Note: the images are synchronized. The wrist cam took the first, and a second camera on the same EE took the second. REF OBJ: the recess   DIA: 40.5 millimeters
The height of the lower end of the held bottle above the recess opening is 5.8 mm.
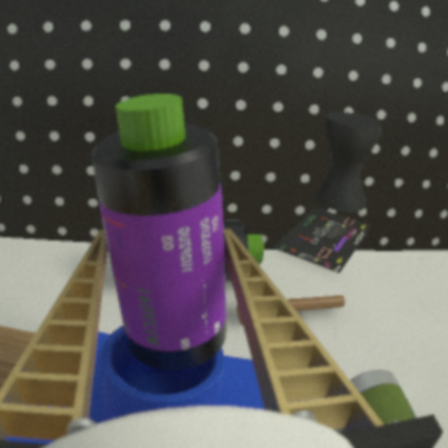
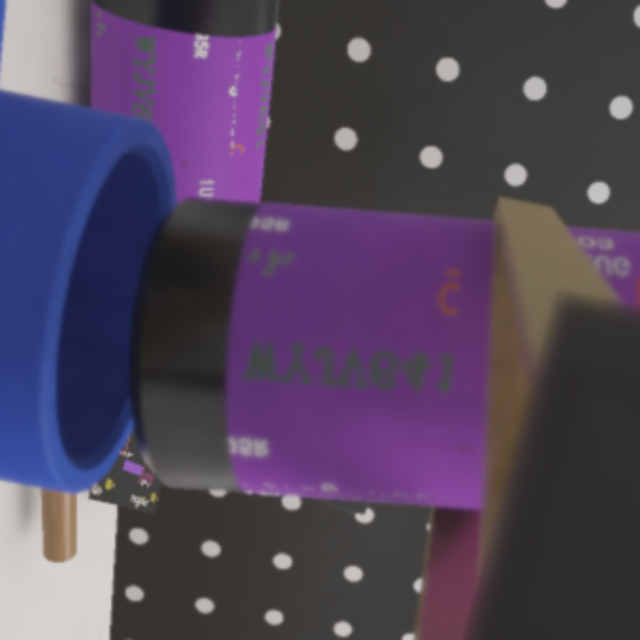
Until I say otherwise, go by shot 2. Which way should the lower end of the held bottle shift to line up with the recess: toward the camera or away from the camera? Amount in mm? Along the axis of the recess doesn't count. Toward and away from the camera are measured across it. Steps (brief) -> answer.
Shot 2: leading end at [172, 341], recess at [121, 308]
Shot 1: leading end at [176, 337], recess at [162, 353]
Let g be the gap along the axis, d the offset away from shot 2's camera, and s the offset downward in shot 2
s ≈ 3.0 mm
In shot 2 it looks 7.2 mm out along the axis: 0.96 g + 0.27 d = 7.2
In shot 1 it looks 5.2 mm across the axis (right is positive): 0.45 d + 0.89 s = 5.2
Solving: g = 5.9 mm, d = 5.6 mm
=> toward, 5.6 mm

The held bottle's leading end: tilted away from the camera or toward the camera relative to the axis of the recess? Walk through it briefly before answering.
If it were straight, the held bottle would be seen about 77° from end-on
It's seen about 74° from end-on
Its tail end leans 77 - 74 = 3° toward the camera, so its leading end points away from the camera
=> away

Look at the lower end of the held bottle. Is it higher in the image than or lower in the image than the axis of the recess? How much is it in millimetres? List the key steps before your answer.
Leading end at [172, 341], recess at [121, 308]
Gap along the axis ≈ 5.8 mm
Pushed straight in, it lands at [129, 333]
Its miss has a component of 22.3 px down in the image
Scale that way ≈ 7.52 px/mm
Offset = 22.3 / 7.52 = 3.0 mm
=> lower, 3.0 mm

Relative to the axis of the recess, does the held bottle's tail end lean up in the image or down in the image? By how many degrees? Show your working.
Leading end at [172, 341]
30 mm back along its center line: [392, 357]
If it were straight, that would be at [389, 383]
The difference has a component of 25.3 px up in the image
At about 7.24 px/mm, that's 25.3 / 7.24 = 3.5 mm
Its tail end leans asin(3.5 / 30) = 7° that way, so its leading end points down in the image
=> up, 7 deg
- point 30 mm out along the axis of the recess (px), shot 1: [165, 294]
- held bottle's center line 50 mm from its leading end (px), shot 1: [163, 227]
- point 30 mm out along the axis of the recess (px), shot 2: [349, 353]
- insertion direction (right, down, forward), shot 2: [-0.98, -0.19, -0.08]
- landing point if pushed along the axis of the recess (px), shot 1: [176, 347]

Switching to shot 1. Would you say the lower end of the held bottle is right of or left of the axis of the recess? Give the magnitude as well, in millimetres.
right, 5.1 mm

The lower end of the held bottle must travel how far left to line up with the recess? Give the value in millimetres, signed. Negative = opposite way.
5.1
